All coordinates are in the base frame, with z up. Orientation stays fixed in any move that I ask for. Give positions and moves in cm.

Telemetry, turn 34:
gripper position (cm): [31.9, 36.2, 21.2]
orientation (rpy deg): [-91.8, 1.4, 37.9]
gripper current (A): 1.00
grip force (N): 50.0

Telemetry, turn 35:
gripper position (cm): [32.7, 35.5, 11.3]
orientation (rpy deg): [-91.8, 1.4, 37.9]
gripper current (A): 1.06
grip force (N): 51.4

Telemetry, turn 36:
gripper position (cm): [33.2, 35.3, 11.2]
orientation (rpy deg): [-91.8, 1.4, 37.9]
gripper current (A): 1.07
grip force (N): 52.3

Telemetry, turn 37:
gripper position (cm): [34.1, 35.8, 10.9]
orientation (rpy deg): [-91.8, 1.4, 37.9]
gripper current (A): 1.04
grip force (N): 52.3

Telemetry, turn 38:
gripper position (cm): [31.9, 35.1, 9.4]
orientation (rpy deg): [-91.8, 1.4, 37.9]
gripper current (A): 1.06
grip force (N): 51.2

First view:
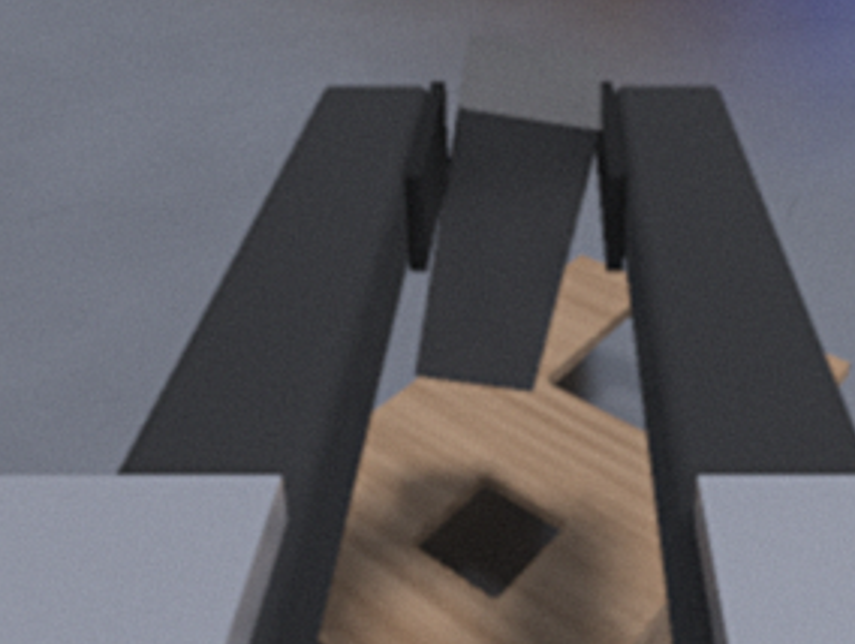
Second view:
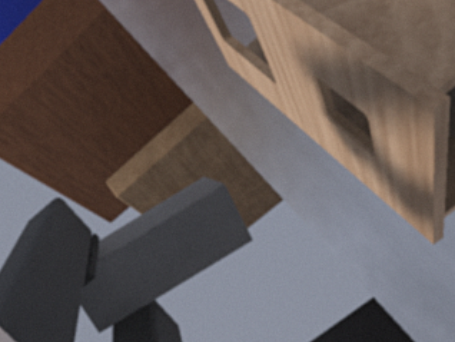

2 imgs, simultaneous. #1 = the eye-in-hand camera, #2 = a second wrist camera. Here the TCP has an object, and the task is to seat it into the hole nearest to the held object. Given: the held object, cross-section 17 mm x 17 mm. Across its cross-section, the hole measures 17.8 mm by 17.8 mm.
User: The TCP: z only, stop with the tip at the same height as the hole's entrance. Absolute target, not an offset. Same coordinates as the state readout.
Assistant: [31.9, 35.1, 5.9]
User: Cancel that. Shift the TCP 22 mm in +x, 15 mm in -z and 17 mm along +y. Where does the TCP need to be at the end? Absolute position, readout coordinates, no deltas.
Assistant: [34.1, 36.8, 7.9]
